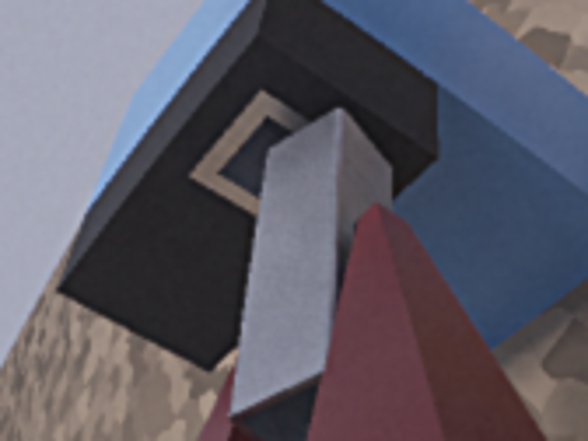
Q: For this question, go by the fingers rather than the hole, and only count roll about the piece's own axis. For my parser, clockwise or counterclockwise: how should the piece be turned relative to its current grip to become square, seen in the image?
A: counterclockwise
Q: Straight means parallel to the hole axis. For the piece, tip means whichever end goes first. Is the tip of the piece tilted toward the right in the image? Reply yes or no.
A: no
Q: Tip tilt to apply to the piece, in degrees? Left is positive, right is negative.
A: -2°
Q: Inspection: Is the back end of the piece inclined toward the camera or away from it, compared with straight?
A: The back end is inclined 3° toward the camera.
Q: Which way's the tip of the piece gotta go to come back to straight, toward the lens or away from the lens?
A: Toward
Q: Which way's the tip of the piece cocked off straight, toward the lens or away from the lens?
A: Away
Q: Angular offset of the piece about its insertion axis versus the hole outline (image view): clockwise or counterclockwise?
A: clockwise
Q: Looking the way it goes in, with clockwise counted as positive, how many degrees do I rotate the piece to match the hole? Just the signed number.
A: -17
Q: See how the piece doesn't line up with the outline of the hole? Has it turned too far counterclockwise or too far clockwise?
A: clockwise
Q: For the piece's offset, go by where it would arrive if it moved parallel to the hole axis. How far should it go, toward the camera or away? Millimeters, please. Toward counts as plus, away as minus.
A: -7 mm
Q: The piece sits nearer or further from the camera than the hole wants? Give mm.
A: Nearer, 7 mm.
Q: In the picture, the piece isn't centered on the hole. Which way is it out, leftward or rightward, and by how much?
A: Rightward, 8 mm
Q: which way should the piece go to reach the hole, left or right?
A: left
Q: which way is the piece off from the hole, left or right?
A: right
